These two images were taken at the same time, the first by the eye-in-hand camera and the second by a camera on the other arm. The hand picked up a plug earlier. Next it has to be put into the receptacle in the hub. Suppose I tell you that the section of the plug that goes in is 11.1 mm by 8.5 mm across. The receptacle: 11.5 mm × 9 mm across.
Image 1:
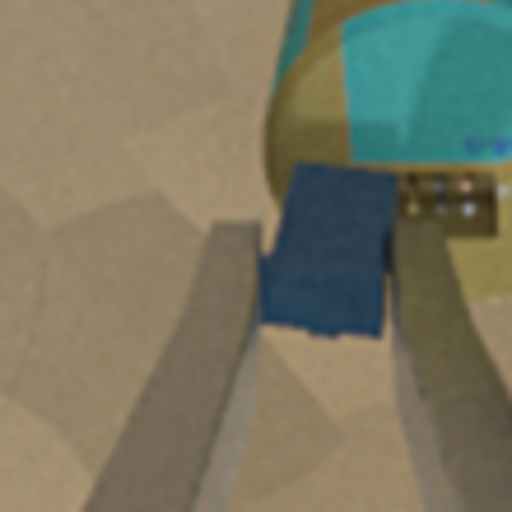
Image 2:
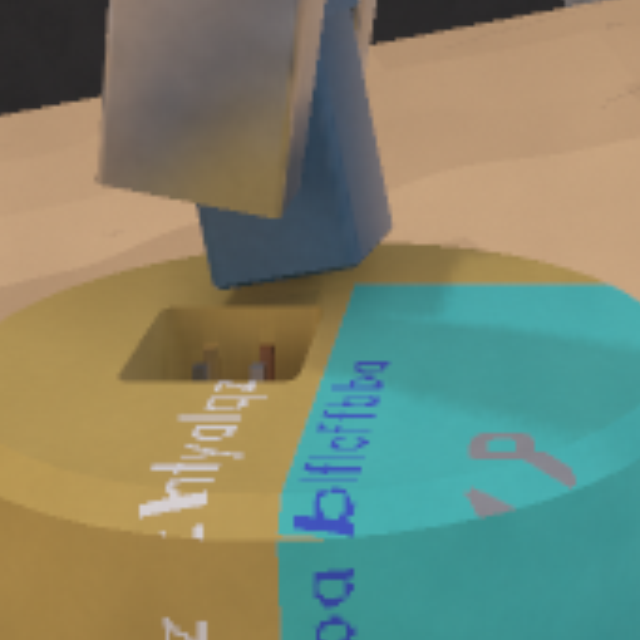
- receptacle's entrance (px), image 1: (443,206)
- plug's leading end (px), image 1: (347,192)
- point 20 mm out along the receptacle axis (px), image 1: (435,326)
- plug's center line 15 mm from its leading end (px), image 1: (321,299)
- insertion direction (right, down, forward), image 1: [0.09, -0.56, 0.82]
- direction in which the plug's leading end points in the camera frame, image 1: [0.18, -0.70, 0.69]
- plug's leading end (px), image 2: (307,259)
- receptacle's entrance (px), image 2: (226,342)
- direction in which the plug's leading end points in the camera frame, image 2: [0.18, 0.98, 0.12]
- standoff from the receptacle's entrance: 1.3 mm
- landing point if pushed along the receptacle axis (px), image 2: (308,281)
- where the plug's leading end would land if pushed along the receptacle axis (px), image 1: (348,185)

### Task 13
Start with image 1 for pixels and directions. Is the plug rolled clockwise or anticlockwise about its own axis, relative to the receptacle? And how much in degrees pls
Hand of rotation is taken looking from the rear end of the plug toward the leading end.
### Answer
clockwise, 4 degrees

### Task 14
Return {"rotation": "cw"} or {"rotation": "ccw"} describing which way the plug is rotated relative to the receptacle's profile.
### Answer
{"rotation": "cw"}

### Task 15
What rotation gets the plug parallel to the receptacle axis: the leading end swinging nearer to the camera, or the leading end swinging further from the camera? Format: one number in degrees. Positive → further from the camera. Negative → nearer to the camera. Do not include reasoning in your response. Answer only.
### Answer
+11

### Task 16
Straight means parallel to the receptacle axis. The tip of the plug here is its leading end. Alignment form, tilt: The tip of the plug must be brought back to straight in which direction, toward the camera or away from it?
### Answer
The tip must be brought back 11° away from the camera.

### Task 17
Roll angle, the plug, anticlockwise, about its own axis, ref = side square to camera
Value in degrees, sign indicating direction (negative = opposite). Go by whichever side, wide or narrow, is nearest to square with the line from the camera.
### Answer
+11

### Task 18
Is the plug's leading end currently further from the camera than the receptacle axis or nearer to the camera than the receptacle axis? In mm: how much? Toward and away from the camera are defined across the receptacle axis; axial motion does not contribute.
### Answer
nearer, 1.5 mm

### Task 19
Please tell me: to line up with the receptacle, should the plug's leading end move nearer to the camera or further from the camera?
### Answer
further

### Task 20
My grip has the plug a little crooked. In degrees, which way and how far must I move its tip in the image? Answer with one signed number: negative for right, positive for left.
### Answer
5°

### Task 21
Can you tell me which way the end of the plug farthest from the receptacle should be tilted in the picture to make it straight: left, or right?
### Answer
Right

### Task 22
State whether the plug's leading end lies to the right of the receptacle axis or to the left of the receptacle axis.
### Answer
left

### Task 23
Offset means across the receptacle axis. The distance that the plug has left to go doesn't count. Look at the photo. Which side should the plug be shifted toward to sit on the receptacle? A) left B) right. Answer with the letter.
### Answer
B

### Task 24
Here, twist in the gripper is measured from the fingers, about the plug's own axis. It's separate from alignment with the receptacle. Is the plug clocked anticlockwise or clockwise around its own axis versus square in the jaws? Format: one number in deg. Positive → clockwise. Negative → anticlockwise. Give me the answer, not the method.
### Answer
-2

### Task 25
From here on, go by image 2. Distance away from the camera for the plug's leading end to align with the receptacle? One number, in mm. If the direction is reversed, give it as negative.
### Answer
-9.4

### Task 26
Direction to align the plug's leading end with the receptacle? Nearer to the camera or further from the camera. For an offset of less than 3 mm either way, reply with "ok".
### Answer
nearer

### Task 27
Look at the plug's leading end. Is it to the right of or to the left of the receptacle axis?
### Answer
right

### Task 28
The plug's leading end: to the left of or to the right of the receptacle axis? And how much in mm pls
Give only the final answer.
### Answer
right, 4.6 mm
